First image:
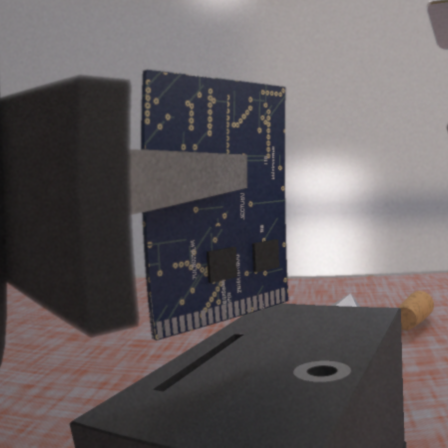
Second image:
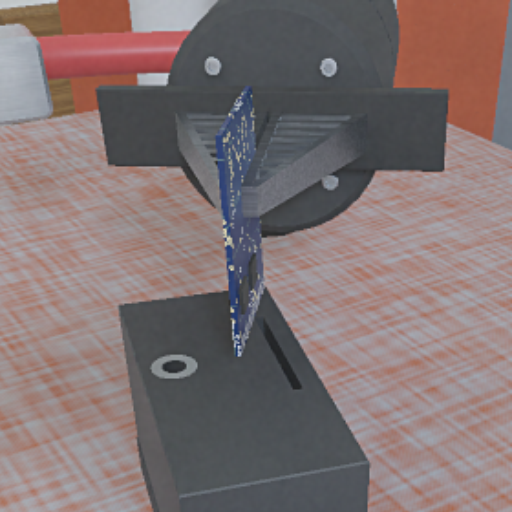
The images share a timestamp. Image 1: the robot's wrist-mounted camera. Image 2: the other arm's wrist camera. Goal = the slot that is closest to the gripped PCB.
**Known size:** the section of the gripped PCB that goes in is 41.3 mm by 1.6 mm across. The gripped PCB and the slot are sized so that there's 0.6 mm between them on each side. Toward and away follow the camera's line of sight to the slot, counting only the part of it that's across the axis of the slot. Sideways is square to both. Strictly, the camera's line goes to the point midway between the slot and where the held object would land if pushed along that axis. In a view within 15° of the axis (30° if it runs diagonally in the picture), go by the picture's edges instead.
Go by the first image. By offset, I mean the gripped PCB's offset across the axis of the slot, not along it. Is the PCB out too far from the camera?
No

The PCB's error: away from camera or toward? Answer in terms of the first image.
Toward the camera.

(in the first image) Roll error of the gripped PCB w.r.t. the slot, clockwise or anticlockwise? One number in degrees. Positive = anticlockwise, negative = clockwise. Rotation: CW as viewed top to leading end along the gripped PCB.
-23

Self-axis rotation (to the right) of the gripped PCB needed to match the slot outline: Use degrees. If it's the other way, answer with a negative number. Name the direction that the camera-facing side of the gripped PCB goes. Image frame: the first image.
23

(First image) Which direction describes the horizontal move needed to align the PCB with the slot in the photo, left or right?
Left

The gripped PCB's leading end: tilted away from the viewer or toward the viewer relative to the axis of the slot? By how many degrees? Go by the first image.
2° away

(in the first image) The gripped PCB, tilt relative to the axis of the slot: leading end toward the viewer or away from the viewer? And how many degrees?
2° away

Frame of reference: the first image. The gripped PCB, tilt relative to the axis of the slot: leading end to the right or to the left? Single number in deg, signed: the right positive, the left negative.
0

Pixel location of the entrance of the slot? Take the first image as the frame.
(203, 359)

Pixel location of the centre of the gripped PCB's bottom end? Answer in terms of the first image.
(226, 319)

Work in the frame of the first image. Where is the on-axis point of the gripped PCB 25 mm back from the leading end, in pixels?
(221, 212)

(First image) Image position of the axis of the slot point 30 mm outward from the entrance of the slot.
(193, 236)

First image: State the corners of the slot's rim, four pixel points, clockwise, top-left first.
(152, 389), (234, 333), (244, 334), (163, 391)

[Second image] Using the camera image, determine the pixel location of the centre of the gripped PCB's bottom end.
(250, 320)

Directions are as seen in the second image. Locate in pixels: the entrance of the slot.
(277, 351)

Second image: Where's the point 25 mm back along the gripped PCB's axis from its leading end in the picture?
(243, 232)

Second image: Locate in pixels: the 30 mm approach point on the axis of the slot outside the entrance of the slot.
(274, 251)

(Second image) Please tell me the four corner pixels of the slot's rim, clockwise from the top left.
(254, 317), (263, 316), (303, 388), (293, 390)

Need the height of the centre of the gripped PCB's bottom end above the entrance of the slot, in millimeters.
11

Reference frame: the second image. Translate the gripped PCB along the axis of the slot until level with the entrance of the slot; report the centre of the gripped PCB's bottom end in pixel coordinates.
(252, 354)

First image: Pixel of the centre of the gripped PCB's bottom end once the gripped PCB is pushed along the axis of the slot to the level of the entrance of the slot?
(230, 362)

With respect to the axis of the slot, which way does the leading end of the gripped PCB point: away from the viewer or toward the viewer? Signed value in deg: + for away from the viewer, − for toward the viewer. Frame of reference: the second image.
-1

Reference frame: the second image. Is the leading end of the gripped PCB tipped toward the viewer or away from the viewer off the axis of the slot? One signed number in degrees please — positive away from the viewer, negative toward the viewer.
-1

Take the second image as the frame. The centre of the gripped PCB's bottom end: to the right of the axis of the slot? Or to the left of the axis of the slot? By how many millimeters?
7 mm left
